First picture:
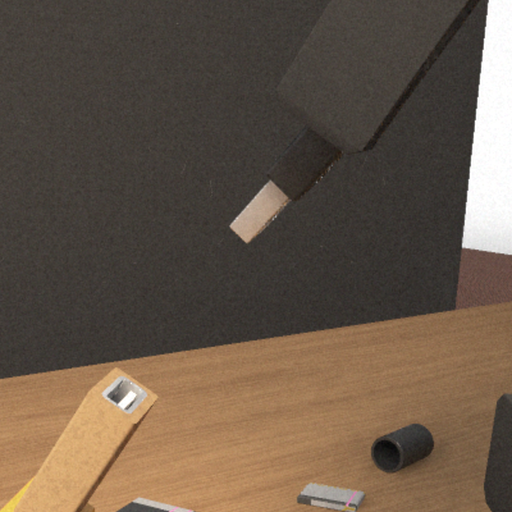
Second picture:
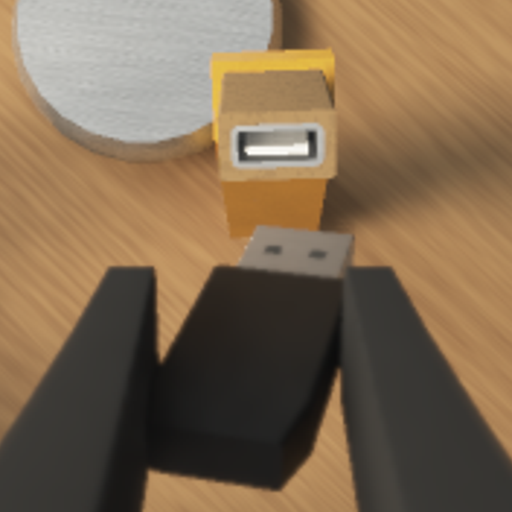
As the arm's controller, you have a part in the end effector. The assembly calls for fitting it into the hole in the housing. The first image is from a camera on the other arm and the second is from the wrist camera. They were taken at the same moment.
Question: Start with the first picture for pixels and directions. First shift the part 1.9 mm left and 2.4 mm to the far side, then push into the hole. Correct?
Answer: Not yet. That move goes the wrong way. Tilt the part's tail end 8 degrees left and 15 degrees to the far side, pivoting on its tip. Shift the part 1.9 mm left and 2.4 mm to the near side. Then guide it straight in.
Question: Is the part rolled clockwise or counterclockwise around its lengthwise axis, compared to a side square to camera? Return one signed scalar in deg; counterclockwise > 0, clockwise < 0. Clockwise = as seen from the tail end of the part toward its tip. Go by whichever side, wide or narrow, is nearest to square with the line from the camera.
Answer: -3
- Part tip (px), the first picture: (248, 226)
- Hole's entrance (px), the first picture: (125, 394)
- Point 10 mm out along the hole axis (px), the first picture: (151, 353)
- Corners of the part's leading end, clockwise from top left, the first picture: (228, 226), (250, 208), (268, 225), (246, 245)
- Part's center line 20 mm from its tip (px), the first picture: (323, 142)
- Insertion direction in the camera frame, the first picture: [-0.53, 0.75, 0.39]
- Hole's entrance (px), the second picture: (277, 146)
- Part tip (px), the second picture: (305, 245)
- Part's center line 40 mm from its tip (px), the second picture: (215, 455)
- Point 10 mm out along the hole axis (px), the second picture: (279, 164)
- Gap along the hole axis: 39.6 mm
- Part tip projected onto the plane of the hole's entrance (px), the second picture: (293, 156)
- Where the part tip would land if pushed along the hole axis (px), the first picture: (136, 395)
